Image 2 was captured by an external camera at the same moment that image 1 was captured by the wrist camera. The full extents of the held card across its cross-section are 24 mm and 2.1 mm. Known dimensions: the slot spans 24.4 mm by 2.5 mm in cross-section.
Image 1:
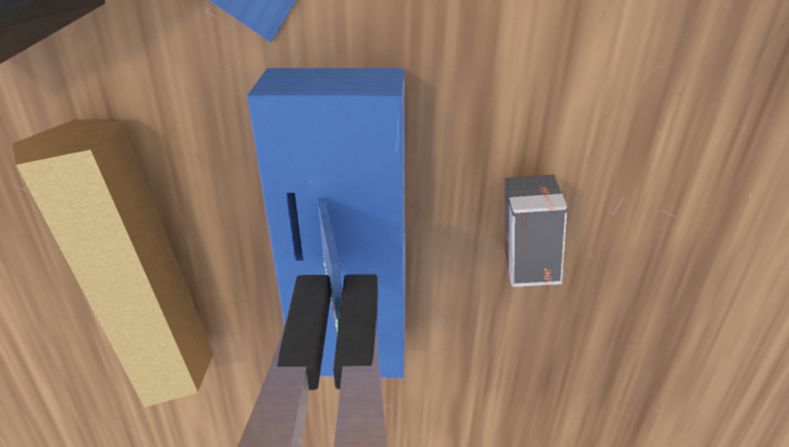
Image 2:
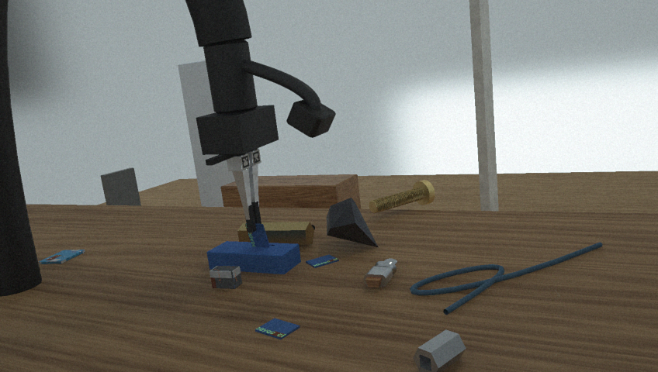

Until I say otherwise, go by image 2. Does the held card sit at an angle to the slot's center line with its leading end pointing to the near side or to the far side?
Far side
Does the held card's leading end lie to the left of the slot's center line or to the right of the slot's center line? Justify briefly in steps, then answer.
Leading end at (261, 246), slot at (265, 244)
Gap along the axis ≈ 0.5 mm
Pushed straight in, it lands at (261, 247)
Its miss has a component of 4.9 px left
Scale that way ≈ 0.84 px/mm
Offset = 4.9 / 0.84 = 5.8 mm
Answer: Left
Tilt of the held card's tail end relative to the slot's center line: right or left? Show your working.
Leading end at (261, 246)
20 mm back along its center line: (256, 232)
If it were straight, that would be at (258, 230)
The difference has a component of 2.3 px left
At about 0.86 px/mm, that's 2.3 / 0.86 = 2.7 mm
Its tail end leans asin(2.7 / 20) = 8° that way, so its leading end points right
Answer: Left
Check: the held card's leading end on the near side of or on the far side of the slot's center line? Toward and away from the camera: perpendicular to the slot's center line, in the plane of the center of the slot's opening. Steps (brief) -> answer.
Image 2: leading end at (261, 246), slot at (265, 244)
Image 1: leading end at (324, 232), slot at (295, 228)
Let g be the gap along the axis, d the offset away from image 2's camera, and s the offset to the right in image 2
s ≈ -5.8 mm
In image 2 it looks -1.5 mm out along the axis: 0.96 g + 0.29 d = -1.5
In image 1 it looks 8.5 mm across the axis (right is positive): -0.56 d - 0.83 s = 8.5
Solving: g = 0.4 mm, d = -6.6 mm
Answer: Near side
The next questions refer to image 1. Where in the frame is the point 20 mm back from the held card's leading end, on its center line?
(332, 273)
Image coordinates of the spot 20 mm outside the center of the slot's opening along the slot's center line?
(281, 270)
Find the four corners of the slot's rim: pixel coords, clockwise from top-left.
(286, 193), (294, 193), (303, 261), (295, 261)
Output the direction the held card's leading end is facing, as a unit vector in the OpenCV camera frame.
[-0.21, -0.53, 0.82]
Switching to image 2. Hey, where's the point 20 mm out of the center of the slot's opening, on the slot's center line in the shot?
(263, 228)
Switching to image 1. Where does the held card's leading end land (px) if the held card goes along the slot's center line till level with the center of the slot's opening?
(324, 231)
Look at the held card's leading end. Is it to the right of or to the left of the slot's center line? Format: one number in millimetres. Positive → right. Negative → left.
+8.6
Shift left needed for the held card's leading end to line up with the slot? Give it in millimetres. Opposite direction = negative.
+8.6
